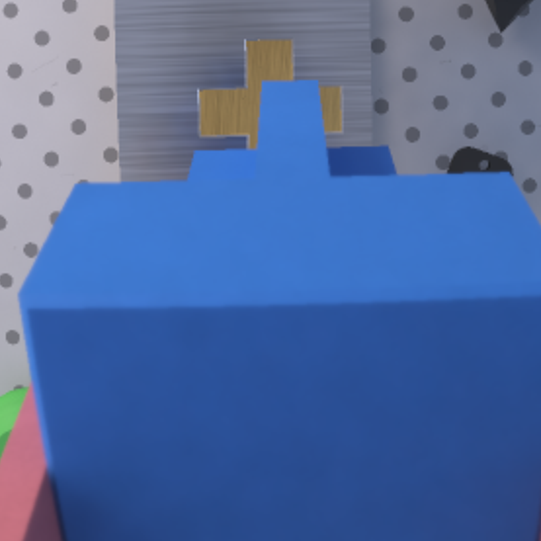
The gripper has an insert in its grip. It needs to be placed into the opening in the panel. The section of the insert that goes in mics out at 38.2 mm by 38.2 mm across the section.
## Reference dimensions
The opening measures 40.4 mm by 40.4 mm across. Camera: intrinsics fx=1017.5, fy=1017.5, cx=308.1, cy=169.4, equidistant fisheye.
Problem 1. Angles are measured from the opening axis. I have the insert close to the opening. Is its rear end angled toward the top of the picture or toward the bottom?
Bottom

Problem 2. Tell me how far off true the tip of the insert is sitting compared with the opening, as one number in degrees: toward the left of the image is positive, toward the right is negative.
-3°

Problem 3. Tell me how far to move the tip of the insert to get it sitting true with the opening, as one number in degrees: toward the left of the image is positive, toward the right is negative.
3°

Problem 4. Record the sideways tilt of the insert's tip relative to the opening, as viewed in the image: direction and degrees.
Right, 3°

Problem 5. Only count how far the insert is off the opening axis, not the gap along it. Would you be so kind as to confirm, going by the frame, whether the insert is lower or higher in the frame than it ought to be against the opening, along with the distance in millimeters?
Lower, 6.5 mm

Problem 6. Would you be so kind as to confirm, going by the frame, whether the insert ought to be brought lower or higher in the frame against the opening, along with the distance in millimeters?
Higher, 6.5 mm
